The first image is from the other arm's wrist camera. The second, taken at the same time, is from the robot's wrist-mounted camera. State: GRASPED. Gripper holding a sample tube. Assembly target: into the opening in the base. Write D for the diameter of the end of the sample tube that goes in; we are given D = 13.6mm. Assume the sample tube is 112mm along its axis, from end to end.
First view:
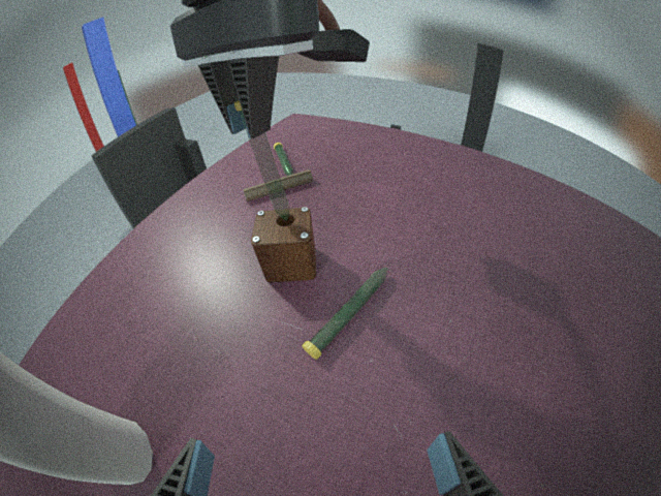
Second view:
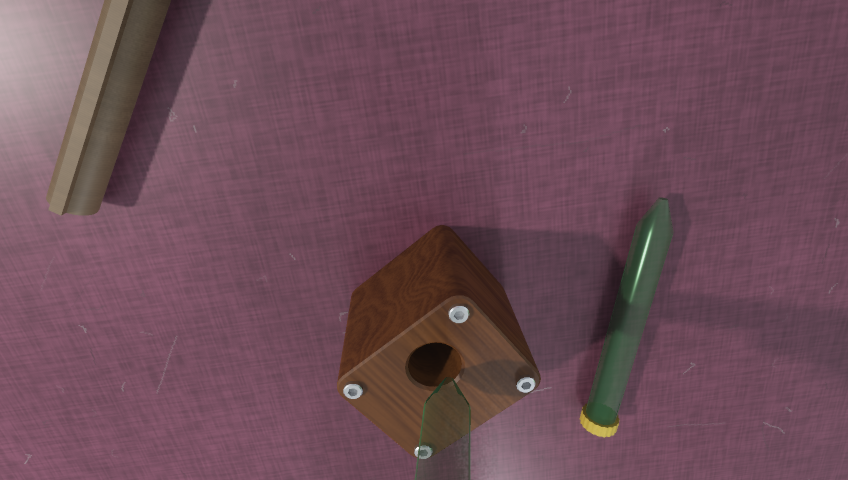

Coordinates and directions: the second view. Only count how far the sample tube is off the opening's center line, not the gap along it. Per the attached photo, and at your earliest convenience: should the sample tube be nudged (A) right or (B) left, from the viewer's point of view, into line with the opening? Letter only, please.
B
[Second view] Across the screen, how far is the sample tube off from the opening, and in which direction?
4 mm to the right
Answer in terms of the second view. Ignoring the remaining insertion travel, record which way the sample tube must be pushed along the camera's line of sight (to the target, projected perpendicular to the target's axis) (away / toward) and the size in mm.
Toward, 3 mm
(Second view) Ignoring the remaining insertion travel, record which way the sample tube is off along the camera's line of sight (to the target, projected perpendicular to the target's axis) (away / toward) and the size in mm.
Away, 3 mm
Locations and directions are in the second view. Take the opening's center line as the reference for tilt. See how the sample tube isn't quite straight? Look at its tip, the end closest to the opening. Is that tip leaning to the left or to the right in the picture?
Right
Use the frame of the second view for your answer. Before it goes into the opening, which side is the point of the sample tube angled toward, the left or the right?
It's angled toward the right.
